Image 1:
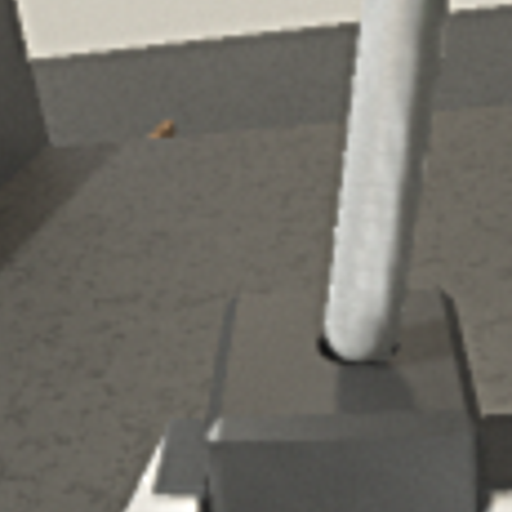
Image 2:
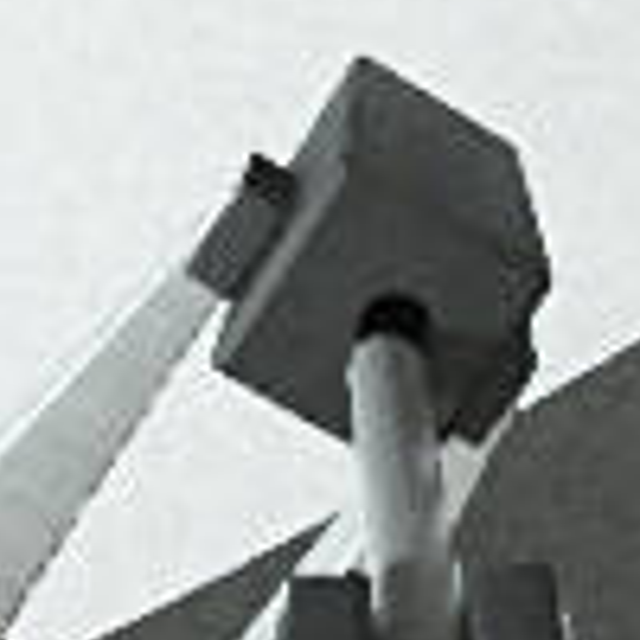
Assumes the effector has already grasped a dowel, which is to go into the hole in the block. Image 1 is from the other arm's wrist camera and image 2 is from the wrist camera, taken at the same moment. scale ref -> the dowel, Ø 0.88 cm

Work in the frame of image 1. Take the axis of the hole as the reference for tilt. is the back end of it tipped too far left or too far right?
right
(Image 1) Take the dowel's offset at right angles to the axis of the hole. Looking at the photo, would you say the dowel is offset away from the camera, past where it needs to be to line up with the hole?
No
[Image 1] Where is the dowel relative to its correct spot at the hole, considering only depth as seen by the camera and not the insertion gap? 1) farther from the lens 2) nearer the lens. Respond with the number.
2
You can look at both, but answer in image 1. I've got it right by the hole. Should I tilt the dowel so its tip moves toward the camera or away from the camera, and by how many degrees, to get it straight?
Tip toward the camera, 3°
